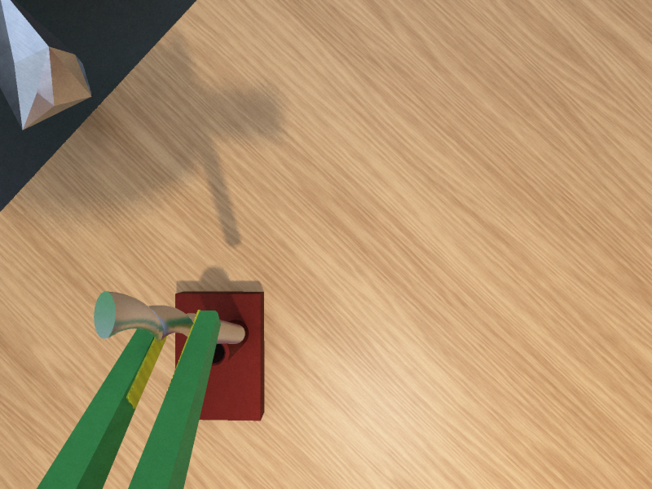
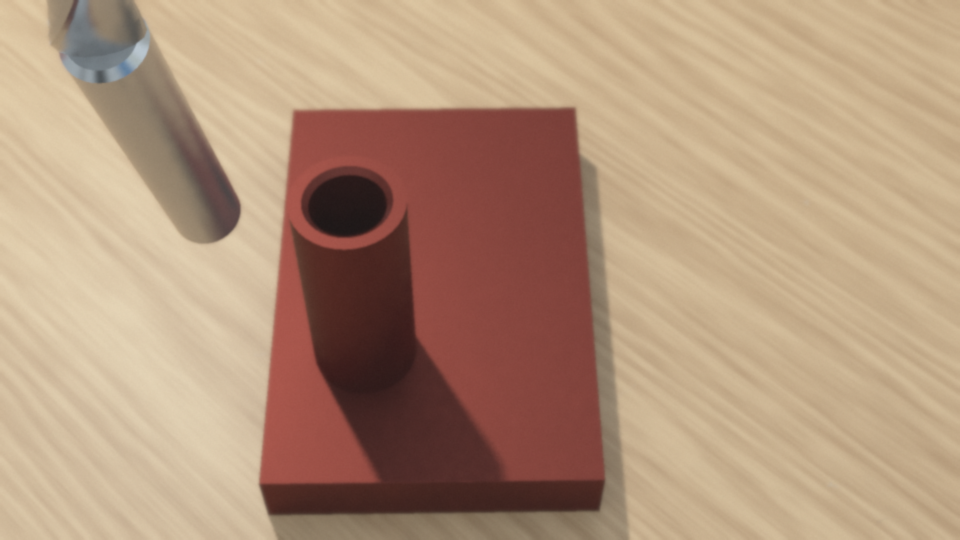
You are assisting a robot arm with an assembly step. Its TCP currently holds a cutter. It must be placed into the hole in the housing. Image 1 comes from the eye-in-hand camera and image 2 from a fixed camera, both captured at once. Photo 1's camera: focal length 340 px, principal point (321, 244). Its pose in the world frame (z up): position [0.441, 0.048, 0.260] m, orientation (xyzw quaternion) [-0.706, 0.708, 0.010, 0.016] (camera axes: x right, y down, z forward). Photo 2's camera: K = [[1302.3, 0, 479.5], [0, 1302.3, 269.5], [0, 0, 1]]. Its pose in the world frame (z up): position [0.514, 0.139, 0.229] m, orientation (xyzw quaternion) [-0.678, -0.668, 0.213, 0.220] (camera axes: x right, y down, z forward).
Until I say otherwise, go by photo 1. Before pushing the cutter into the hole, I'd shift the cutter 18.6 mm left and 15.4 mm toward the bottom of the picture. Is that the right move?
Not yet. Tilt the cutter's rear end 2° left and 16° toward the bottom of the picture, pivoting on its leading end. Then make that move, and guide it straight in.
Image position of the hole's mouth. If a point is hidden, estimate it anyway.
(212, 352)
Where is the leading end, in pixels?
(235, 334)
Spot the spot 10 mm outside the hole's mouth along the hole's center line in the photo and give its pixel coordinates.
(206, 358)
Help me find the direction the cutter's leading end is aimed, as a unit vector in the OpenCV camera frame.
[0.00, 0.29, 0.96]
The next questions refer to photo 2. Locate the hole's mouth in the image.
(347, 201)
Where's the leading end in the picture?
(208, 214)
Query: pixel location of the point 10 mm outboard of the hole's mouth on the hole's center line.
(342, 162)
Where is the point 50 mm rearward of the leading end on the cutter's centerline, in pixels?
(108, 49)
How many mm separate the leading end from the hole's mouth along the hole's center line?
16.4 mm
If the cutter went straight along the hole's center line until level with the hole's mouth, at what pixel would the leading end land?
(225, 277)
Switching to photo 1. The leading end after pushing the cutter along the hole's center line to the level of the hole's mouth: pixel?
(243, 327)
